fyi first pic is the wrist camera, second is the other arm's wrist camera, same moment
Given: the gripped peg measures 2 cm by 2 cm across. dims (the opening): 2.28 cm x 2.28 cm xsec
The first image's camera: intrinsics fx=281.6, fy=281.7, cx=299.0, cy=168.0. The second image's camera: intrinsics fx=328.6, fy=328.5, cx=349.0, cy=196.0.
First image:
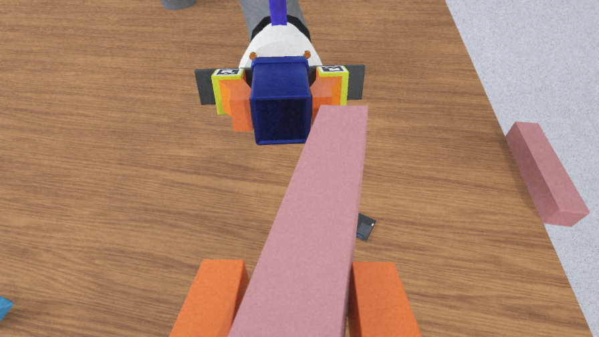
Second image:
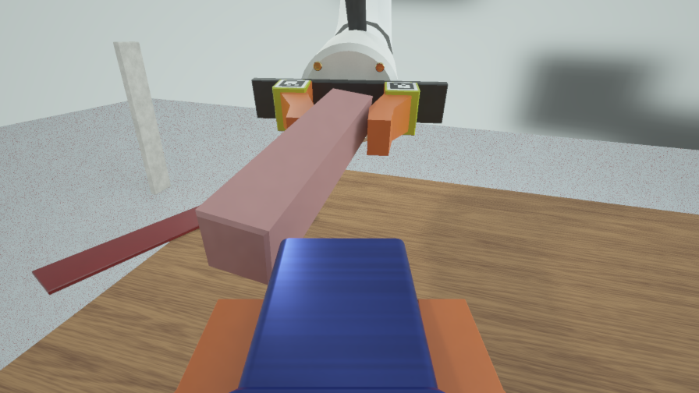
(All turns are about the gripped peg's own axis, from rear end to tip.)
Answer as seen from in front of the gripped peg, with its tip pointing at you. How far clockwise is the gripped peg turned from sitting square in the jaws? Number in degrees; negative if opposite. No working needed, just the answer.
5

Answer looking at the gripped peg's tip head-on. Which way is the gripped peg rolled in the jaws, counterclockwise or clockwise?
Clockwise

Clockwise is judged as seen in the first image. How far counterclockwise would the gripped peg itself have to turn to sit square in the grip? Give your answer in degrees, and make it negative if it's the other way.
-5
